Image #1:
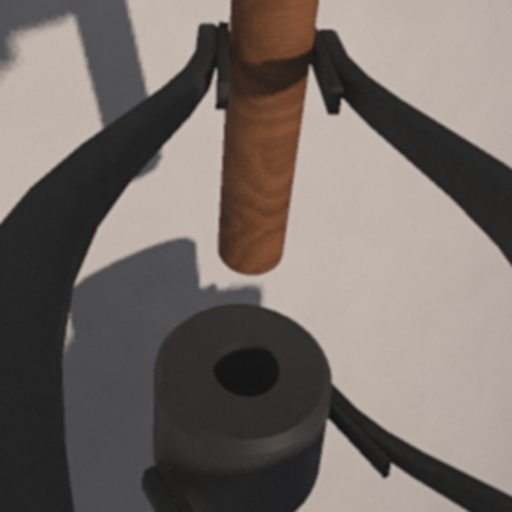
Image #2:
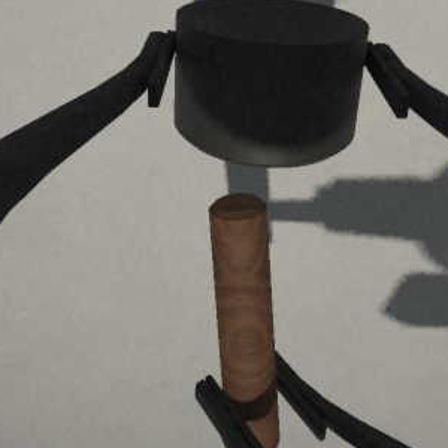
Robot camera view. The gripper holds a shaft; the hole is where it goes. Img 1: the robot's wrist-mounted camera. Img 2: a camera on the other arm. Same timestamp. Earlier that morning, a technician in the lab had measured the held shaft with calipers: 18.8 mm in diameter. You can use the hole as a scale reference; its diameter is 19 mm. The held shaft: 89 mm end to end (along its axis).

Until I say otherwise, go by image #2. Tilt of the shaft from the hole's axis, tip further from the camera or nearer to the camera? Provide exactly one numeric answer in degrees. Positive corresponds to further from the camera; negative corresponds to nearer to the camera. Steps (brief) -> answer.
Tip at x=237, y=202
50 mm back along its center line: x=246, y=341
If it were straight, that would be at x=229, y=325
The difference has a component of 17.7 px nearer to the camera
At about 2.29 px/mm, that's 17.7 / 2.29 = 7.7 mm
Its tail end leans asin(7.7 / 50) = 9° that way, so its tip points further from the camera
Answer: 9
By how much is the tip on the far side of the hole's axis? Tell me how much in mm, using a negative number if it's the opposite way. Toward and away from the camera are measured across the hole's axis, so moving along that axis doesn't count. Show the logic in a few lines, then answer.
Image #2: tip at x=237, y=202, hole at x=264, y=129
Image #1: tip at x=249, y=252, hole at x=246, y=367
Let g be the gap along the axis, d the offset away from image #2's camera, and s the offset to the right in image #2
s ≈ -6.7 mm
In image #2 it looks 23.7 mm out along the axis: 0.9 g - 0.43 d - 0.01 s = 23.7
In image #1 it looks 29.4 mm out along the axis: 0.67 g + 0.54 d - 0.51 s = 29.4
Solving: g = 30.9 mm, d = 9.8 mm
Answer: 9.8
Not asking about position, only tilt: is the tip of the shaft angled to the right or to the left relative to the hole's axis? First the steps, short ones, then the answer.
Tip at x=237, y=202
50 mm back along its center line: x=246, y=341
If it were straight, that would be at x=229, y=325
The difference has a component of 18.3 px to the right
At about 2.91 px/mm, that's 18.3 / 2.91 = 6.3 mm
Its tail end leans asin(6.3 / 50) = 7° that way, so its tip points to the left
Answer: left
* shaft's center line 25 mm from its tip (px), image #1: x=256, y=189
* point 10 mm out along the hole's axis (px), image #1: x=248, y=341
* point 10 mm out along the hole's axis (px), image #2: x=262, y=161
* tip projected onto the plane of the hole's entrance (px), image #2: x=242, y=114
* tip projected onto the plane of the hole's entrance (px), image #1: x=243, y=335
